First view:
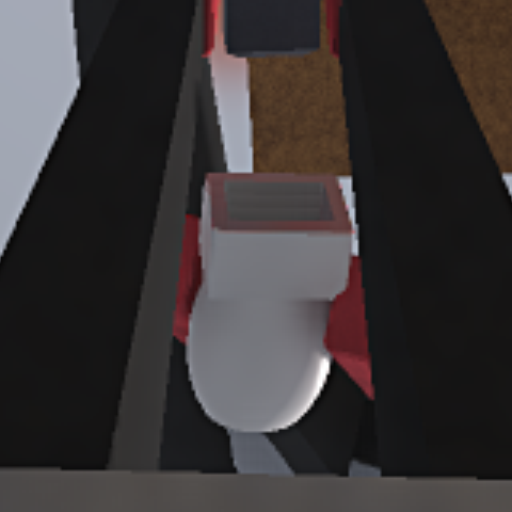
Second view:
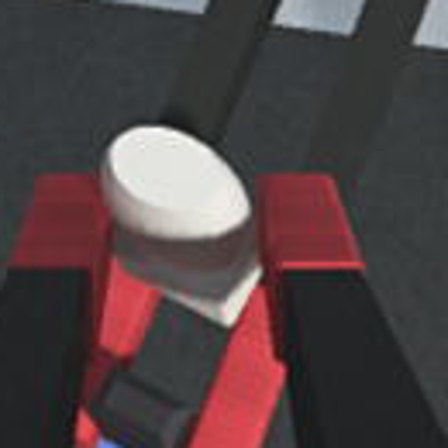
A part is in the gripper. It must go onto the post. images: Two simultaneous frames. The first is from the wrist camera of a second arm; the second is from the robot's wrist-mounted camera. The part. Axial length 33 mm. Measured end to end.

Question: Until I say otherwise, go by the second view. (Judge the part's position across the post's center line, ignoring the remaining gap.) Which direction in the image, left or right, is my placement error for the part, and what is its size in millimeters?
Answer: Right, 8.7 mm
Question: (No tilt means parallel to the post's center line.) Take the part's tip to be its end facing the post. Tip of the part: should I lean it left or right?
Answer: Left.
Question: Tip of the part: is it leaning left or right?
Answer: Right.
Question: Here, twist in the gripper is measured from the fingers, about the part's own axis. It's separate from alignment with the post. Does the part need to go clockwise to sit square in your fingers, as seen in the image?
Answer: No
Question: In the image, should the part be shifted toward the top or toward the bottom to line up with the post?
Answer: Toward the bottom
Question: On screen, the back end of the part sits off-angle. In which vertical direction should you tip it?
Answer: Down
